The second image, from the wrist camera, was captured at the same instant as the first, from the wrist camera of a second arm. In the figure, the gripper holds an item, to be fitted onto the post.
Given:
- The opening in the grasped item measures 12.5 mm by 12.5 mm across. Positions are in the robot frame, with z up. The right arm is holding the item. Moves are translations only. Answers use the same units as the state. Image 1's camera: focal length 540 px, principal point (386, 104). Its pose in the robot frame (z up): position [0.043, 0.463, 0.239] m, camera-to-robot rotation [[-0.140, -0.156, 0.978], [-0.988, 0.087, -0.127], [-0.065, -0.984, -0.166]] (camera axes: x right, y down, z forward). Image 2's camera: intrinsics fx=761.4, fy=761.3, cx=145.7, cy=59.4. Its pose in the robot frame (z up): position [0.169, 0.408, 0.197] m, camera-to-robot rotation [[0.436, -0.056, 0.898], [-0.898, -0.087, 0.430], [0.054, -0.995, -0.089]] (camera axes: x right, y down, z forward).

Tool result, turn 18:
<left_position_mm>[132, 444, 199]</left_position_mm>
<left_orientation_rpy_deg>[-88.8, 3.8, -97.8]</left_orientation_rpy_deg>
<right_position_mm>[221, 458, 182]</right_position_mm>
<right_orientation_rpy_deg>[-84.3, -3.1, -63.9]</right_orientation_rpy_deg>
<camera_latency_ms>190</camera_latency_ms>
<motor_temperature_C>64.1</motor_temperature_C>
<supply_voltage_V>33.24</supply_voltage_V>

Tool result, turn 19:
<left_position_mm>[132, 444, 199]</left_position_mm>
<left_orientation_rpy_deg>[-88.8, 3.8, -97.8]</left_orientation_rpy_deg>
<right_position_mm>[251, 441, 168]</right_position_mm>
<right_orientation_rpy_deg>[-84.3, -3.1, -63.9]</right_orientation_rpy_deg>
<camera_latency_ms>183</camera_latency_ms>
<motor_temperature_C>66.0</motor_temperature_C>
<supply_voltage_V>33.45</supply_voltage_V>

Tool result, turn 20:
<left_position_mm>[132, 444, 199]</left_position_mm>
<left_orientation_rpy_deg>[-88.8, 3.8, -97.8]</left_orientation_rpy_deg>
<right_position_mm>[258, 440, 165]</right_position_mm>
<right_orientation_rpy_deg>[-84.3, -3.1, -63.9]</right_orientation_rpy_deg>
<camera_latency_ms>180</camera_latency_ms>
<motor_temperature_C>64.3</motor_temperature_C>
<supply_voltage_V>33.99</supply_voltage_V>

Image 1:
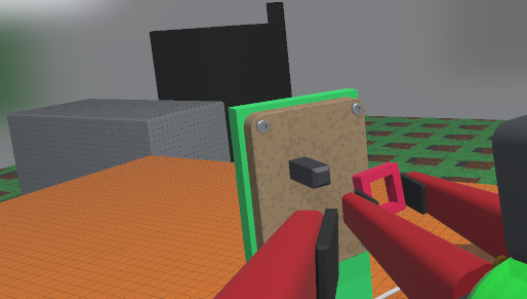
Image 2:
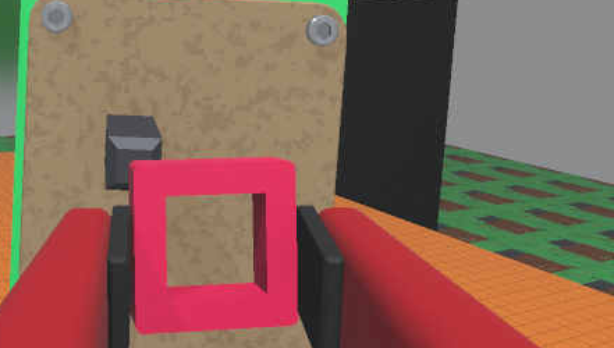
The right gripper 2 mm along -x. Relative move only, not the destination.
[-2, 0, 0]
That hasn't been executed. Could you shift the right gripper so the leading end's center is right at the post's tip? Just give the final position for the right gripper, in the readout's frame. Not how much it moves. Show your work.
Now at [258, 440, 165]
Move by [20, 21, 2]
x: 258 + 20 = 278
y: 440 + 21 = 461
z: 165 + 2 = 167
So: [278, 461, 167]
